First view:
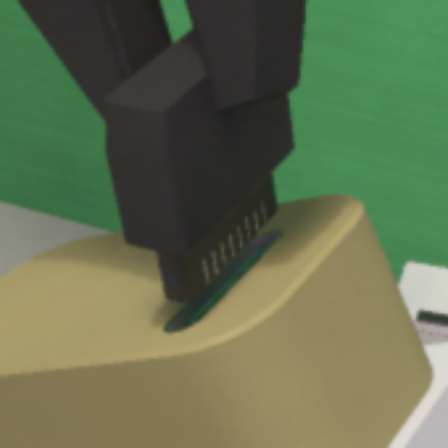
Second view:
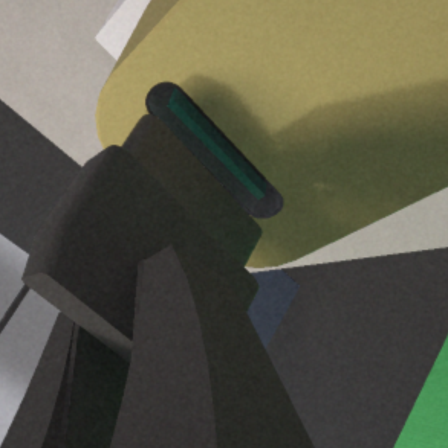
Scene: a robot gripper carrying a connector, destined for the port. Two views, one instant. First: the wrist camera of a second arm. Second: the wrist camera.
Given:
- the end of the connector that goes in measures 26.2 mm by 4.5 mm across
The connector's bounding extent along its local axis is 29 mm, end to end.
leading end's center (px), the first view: (223, 251)
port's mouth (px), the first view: (225, 279)
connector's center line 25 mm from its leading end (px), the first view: (196, 85)
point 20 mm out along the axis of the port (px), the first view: (162, 149)
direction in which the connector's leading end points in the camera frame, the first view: [0.02, 0.74, 0.67]
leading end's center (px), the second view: (204, 179)
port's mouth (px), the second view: (217, 156)
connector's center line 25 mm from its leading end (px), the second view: (123, 315)
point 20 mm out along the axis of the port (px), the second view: (194, 246)
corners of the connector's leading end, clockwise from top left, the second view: (135, 121), (153, 109), (267, 233), (247, 238)
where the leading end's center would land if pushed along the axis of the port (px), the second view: (209, 163)
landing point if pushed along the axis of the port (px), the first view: (236, 277)
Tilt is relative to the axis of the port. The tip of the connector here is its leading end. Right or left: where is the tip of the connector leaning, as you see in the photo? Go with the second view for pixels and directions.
right
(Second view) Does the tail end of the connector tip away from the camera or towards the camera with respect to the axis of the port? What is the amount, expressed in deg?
away, 16 degrees
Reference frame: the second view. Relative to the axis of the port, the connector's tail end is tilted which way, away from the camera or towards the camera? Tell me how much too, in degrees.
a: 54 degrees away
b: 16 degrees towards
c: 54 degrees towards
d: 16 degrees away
d
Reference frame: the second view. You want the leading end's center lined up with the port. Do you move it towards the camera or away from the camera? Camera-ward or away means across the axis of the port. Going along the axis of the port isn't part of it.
towards
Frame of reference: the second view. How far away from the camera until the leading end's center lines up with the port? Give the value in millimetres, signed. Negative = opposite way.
-1.5
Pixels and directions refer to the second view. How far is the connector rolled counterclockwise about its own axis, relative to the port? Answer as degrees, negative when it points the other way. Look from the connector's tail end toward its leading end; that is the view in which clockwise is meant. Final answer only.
-1
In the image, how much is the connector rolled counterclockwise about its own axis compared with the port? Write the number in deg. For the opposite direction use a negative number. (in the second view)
-1
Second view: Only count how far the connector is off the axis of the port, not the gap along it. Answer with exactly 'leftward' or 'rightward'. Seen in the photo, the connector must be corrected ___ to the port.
rightward
